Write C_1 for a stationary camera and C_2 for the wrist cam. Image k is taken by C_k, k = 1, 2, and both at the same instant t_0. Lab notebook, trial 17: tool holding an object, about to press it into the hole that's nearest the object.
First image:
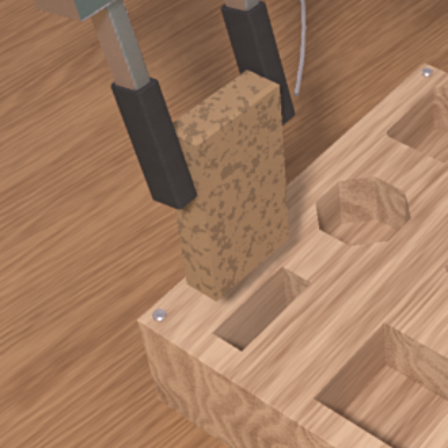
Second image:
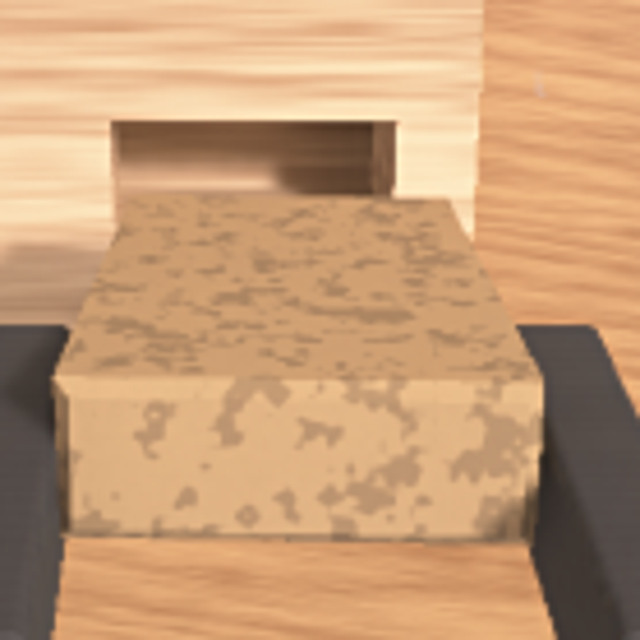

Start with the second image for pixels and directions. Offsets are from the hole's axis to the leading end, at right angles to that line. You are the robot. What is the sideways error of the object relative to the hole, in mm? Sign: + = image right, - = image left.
+2.8 mm

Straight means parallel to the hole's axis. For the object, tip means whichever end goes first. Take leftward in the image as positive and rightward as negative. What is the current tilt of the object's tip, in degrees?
-4°

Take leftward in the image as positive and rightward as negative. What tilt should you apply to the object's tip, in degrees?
4°

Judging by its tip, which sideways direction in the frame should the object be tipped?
Left

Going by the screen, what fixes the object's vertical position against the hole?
Bring it higher
